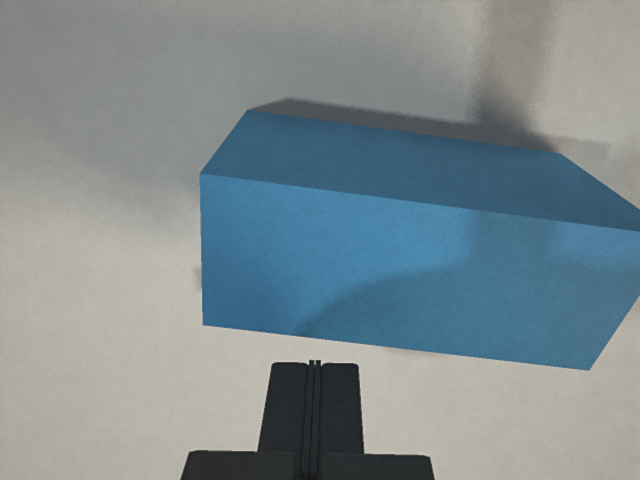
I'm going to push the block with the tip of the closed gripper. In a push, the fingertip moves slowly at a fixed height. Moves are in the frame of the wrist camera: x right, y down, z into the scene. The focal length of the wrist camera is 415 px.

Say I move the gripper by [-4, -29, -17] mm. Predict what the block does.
It slides, and turns clockwise by about 25° (seen from above).

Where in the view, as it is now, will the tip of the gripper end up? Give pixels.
[294, 265]

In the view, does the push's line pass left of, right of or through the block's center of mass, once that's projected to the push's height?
Left of it

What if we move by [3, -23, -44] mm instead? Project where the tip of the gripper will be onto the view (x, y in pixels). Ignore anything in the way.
[331, 322]

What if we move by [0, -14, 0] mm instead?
[315, 323]

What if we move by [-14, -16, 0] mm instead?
[260, 312]

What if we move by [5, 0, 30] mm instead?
[332, 347]

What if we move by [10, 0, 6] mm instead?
[353, 371]
